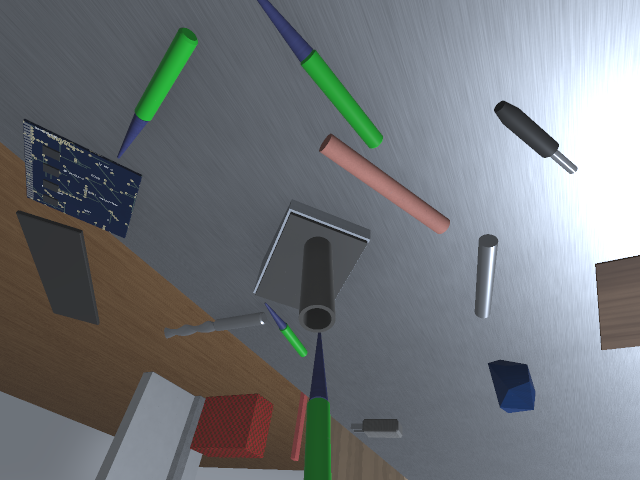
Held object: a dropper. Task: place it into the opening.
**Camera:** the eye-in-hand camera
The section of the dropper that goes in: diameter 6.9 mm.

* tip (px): (319, 333)
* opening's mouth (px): (317, 319)
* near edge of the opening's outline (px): (317, 308)
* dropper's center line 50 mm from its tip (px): (318, 445)
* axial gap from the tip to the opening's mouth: 6.0 mm
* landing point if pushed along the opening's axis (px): (319, 323)
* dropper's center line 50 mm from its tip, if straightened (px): (319, 447)
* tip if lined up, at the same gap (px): (317, 328)
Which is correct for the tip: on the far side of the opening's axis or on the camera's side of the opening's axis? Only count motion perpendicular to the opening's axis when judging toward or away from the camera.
far side
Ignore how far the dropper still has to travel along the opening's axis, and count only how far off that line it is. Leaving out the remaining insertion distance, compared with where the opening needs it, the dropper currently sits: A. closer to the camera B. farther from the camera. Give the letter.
B
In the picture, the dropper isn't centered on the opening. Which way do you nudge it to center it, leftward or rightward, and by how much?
Leftward, 1.1 mm
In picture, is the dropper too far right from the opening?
Yes
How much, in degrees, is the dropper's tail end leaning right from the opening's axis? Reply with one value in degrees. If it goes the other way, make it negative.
0
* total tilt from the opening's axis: 1 degree
